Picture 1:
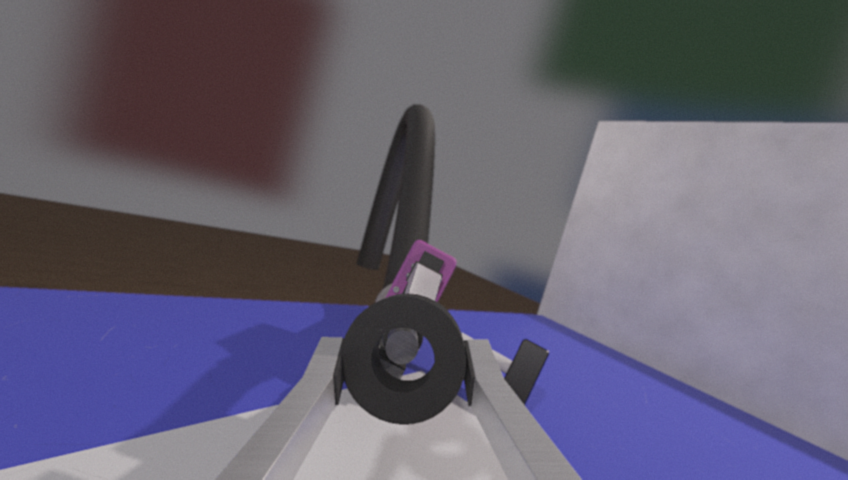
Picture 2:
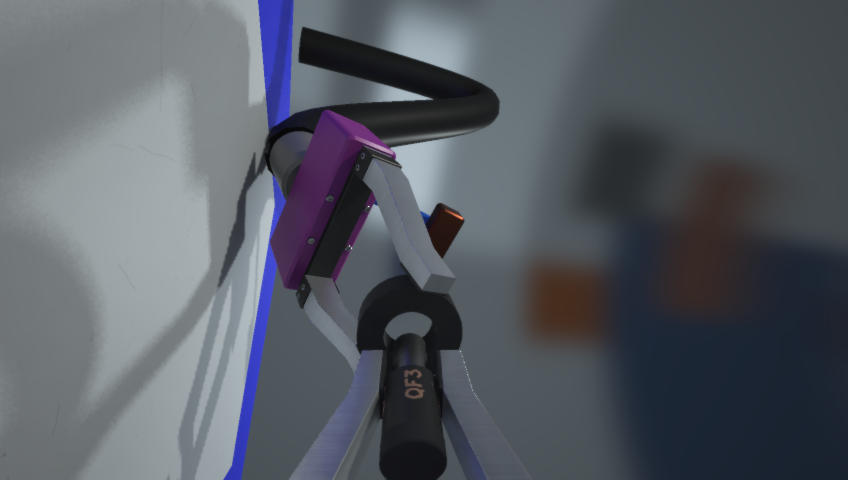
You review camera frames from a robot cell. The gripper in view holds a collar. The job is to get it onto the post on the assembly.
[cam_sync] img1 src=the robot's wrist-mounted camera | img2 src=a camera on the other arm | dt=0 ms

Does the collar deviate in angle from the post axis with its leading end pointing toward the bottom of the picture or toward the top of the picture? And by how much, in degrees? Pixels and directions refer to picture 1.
0°
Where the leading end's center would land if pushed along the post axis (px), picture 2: (410, 342)
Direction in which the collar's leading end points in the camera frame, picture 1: [0.08, 0.06, 1.00]
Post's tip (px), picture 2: (409, 346)
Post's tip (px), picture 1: (402, 347)
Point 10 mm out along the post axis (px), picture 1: (401, 352)
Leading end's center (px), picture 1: (407, 350)
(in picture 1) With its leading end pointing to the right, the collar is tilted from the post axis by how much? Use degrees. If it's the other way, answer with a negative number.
7
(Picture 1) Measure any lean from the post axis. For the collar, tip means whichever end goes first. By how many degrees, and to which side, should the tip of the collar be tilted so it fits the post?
7° to the left
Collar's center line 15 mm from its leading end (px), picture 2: (408, 322)
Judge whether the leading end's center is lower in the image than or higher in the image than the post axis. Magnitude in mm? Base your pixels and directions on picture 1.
Lower, 0.6 mm
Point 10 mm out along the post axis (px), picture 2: (409, 334)
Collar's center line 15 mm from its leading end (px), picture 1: (403, 358)
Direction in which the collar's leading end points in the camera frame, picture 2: [0.12, 0.27, -0.96]
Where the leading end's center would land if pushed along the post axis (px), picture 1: (407, 348)
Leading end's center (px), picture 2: (410, 336)
